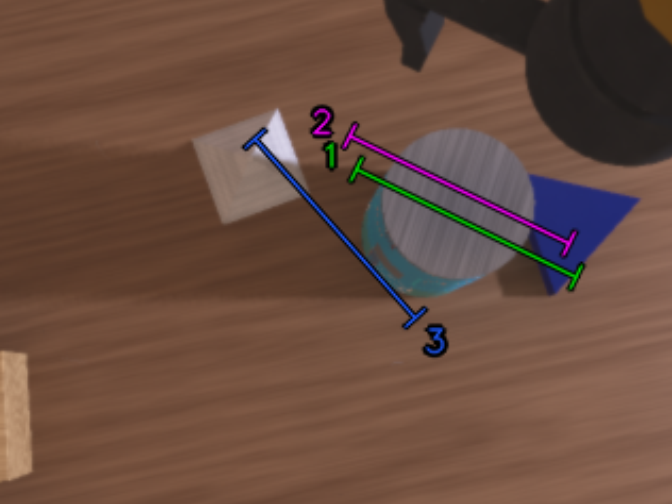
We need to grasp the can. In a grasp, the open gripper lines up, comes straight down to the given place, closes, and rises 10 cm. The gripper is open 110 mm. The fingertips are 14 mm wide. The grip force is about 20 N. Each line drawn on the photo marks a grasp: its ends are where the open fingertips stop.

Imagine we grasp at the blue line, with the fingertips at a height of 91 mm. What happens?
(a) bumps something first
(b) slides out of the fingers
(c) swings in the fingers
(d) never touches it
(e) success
d
